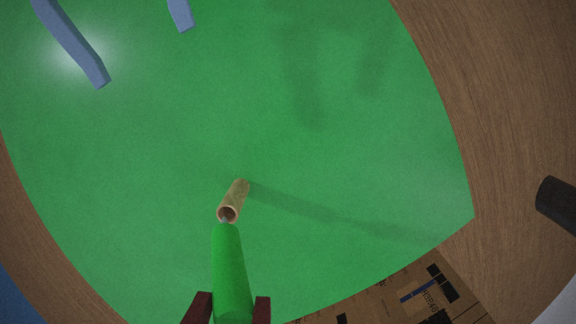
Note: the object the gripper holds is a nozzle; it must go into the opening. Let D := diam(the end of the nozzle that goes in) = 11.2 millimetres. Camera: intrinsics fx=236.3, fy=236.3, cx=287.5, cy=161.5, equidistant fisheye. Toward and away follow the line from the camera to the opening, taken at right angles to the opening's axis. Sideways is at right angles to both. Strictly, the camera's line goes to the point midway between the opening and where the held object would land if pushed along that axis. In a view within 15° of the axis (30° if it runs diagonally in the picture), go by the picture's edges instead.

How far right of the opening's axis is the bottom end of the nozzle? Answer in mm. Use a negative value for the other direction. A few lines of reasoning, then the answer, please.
Tip at (224, 217), opening at (226, 214)
Gap along the axis ≈ 6.5 mm
Pushed straight in, it lands at (226, 213)
Its miss has a component of 1.0 px left
Scale that way ≈ 1.35 px/mm
Offset = 1.0 / 1.35 = 0.7 mm
Answer: -0.7
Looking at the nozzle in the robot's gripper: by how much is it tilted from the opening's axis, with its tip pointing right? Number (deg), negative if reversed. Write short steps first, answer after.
Tip at (224, 217)
50 mm back along its center line: (227, 263)
If it were straight, that would be at (202, 261)
The difference has a component of 23.1 px right
At about 1.87 px/mm, that's 23.1 / 1.87 = 12.4 mm
Its back end leans asin(12.4 / 50) = 14° that way, so its tip points left
Answer: -14
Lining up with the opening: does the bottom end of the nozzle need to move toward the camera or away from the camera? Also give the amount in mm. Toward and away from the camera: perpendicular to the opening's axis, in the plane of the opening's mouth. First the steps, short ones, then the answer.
Tip at (224, 217), opening at (226, 214)
Gap along the axis ≈ 6.5 mm
Pushed straight in, it lands at (226, 213)
Its miss has a component of 0.8 px toward the camera
Scale that way ≈ 1.13 px/mm
Offset = 0.8 / 1.13 = 0.7 mm
Answer: away, 0.7 mm
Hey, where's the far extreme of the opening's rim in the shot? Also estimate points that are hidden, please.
(223, 221)
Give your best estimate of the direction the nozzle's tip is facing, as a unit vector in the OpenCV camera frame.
[-0.27, -0.28, 0.92]
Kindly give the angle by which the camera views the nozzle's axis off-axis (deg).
30°
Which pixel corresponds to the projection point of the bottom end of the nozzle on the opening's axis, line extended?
(224, 218)
